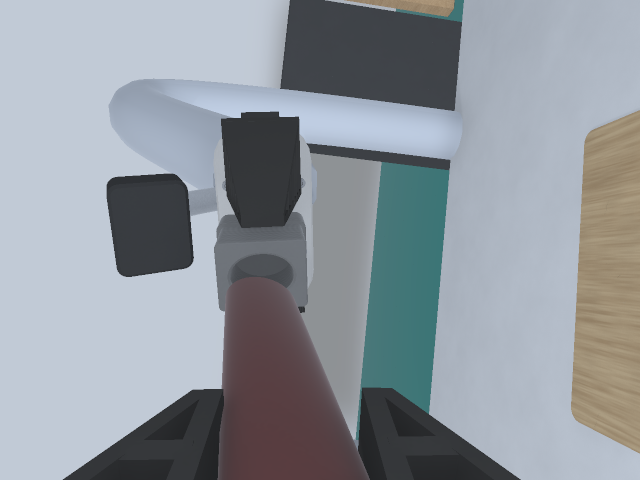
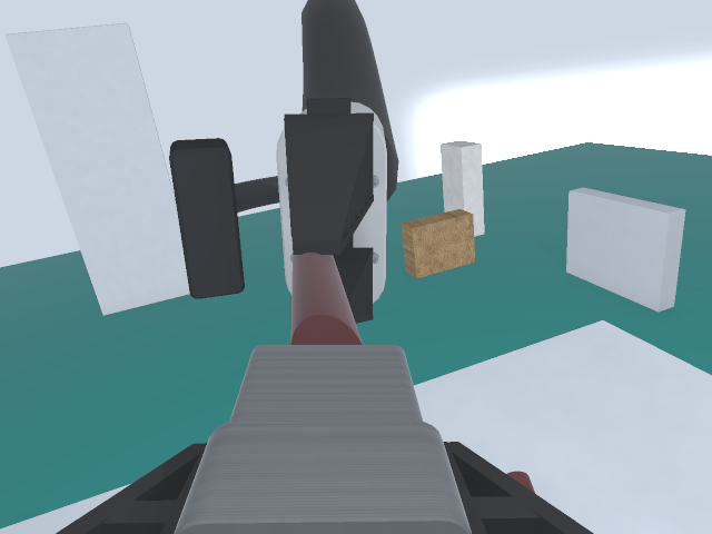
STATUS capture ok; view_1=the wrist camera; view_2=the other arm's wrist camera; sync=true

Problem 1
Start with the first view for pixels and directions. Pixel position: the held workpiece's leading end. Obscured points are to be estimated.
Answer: [261, 303]
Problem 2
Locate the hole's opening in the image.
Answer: [262, 276]
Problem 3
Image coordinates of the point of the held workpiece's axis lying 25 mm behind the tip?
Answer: [269, 342]
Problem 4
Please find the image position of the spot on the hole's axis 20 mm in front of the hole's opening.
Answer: [261, 303]
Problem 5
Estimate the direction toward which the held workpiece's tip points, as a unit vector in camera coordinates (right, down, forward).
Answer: [-0.19, -0.18, 0.96]
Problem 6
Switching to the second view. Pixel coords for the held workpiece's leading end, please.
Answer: [329, 359]
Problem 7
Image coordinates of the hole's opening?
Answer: [328, 424]
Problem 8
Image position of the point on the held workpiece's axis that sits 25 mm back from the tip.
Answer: [322, 315]
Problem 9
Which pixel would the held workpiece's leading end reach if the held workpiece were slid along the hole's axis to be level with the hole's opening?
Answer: [328, 424]
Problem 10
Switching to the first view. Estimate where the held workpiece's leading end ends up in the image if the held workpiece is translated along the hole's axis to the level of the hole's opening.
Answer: [262, 276]
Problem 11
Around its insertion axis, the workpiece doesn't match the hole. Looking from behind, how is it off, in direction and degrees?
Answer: Clockwise by 24°
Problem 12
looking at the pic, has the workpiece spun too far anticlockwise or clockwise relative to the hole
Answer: clockwise
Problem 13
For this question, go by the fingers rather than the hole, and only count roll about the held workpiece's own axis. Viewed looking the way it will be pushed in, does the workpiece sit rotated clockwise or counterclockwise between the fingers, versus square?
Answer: clockwise
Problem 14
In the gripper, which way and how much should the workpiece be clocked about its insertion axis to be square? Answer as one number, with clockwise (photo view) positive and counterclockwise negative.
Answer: -22°
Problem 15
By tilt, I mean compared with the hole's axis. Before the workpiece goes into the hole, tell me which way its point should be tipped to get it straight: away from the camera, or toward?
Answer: Toward
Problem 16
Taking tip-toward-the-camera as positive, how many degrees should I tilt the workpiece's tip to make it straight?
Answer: 5 degrees
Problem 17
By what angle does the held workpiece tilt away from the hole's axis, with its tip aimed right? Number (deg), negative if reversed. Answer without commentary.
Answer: -4
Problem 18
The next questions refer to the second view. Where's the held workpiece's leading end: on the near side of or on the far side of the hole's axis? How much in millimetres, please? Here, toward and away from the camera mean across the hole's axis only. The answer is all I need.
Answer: 0.0 mm
